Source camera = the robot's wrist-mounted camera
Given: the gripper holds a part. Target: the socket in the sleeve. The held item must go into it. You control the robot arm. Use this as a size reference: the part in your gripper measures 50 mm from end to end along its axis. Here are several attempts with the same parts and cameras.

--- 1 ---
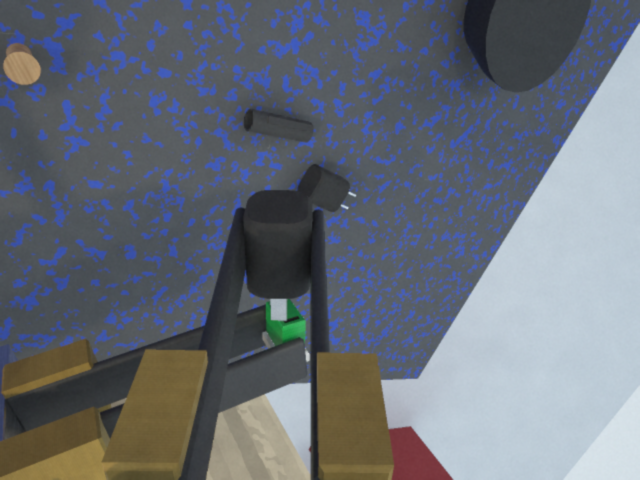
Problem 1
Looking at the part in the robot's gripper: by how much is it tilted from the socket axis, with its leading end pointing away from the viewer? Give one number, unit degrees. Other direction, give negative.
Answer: 0

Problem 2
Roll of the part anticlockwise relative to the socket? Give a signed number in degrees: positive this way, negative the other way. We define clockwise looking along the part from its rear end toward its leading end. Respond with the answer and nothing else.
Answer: -26

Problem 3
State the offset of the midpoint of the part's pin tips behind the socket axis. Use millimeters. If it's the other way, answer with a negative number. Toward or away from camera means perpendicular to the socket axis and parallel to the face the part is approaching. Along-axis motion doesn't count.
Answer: -1.0

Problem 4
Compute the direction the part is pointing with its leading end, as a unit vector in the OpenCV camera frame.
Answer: [-0.04, 0.85, 0.52]

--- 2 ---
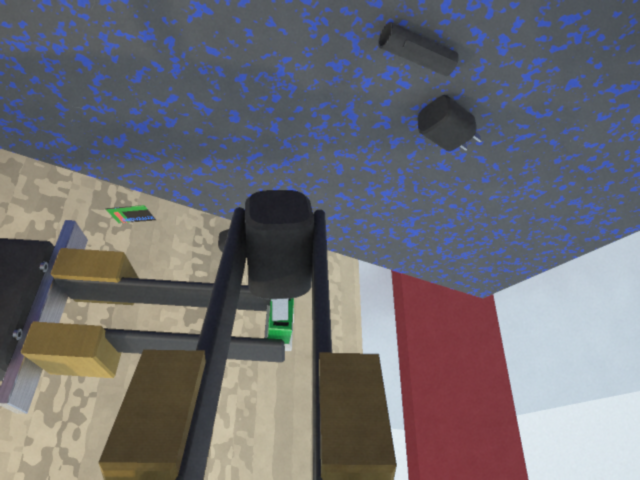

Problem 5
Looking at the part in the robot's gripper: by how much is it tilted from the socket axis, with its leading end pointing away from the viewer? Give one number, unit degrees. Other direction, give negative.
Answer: -26

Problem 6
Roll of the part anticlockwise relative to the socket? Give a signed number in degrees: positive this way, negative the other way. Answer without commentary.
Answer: 6

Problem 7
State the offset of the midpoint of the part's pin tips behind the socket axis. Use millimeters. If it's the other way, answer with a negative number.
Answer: -6.1

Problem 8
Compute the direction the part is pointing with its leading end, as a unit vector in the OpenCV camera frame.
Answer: [-0.04, 0.85, 0.53]
